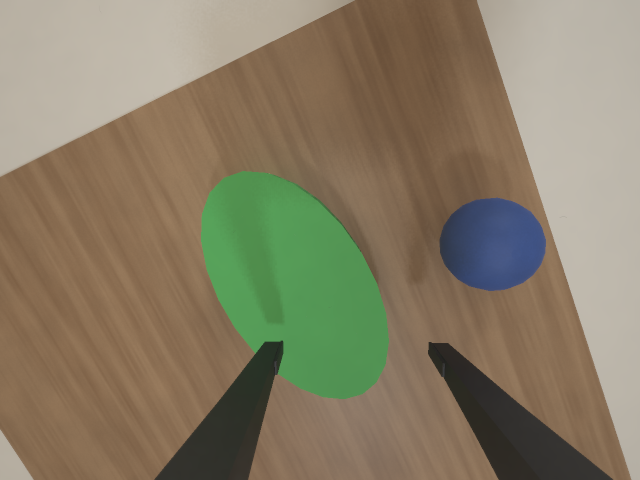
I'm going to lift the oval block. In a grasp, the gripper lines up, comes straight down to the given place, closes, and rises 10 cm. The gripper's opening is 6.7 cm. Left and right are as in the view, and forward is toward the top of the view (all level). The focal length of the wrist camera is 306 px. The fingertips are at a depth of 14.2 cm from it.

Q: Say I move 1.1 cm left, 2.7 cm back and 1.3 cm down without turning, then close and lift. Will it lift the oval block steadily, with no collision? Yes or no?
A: No

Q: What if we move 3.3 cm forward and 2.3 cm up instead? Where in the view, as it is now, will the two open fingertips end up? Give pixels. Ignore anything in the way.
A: (272, 296) and (452, 297)

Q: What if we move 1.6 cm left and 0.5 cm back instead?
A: (249, 355) and (392, 356)
